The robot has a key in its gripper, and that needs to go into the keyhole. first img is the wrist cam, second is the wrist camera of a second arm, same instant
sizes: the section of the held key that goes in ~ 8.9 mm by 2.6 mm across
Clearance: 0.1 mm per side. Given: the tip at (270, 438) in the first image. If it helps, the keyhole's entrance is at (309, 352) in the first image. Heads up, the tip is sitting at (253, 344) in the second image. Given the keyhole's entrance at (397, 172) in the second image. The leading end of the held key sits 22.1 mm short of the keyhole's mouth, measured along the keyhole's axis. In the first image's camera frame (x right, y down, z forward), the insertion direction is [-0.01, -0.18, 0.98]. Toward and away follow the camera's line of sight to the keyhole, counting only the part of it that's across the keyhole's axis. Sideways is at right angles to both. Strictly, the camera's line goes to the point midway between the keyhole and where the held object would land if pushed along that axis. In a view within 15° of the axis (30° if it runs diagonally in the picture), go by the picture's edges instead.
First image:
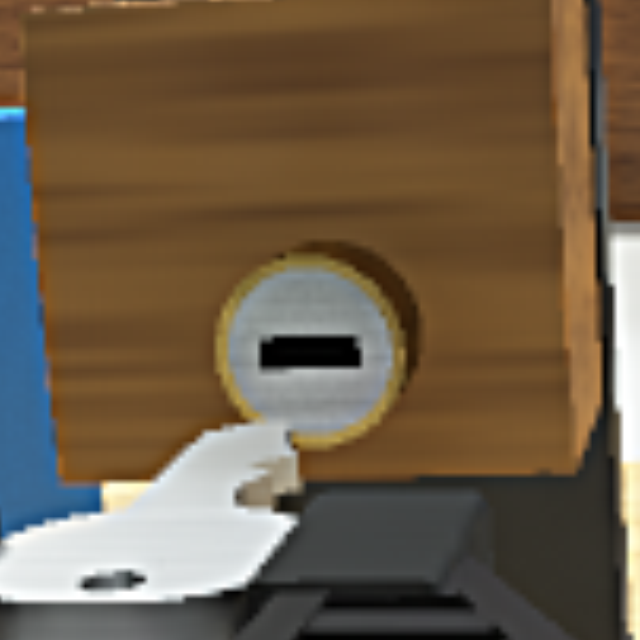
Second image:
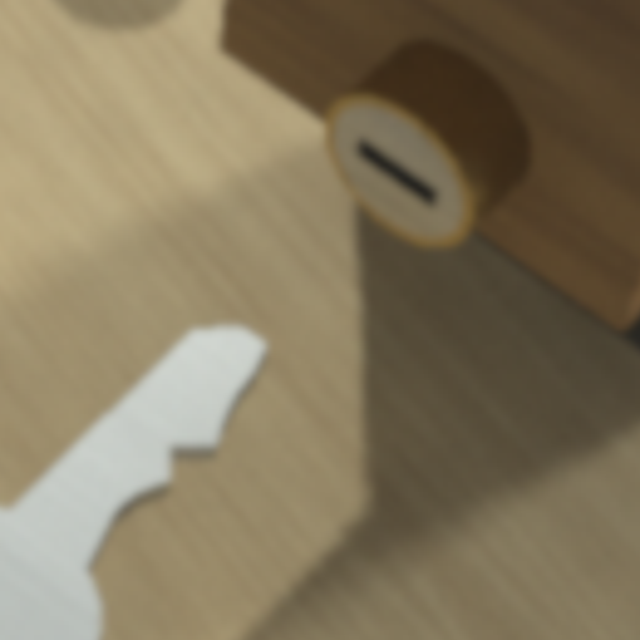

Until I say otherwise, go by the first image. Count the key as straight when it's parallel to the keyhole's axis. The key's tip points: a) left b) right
a
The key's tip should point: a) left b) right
b
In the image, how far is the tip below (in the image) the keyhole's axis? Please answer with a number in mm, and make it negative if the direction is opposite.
2.3
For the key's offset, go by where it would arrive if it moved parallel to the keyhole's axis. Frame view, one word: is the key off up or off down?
down
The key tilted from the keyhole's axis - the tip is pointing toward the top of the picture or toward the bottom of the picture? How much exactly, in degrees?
1° down
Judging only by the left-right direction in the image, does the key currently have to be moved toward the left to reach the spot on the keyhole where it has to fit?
Yes
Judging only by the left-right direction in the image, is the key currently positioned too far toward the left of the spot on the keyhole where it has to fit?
No
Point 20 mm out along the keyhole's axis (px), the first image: (253, 403)
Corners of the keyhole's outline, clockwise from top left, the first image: (258, 337), (358, 334), (361, 366), (260, 369)
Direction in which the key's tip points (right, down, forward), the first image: [-0.04, -0.17, 0.99]
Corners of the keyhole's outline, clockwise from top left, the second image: (359, 135), (438, 190), (434, 209), (356, 154)
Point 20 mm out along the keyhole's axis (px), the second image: (256, 304)
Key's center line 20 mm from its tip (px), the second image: (106, 491)
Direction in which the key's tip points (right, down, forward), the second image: [0.65, -0.61, 0.45]
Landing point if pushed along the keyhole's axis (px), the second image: (408, 198)
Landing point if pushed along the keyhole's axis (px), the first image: (330, 378)
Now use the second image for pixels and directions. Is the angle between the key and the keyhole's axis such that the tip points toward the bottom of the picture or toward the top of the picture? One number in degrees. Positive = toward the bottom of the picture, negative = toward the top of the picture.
-1
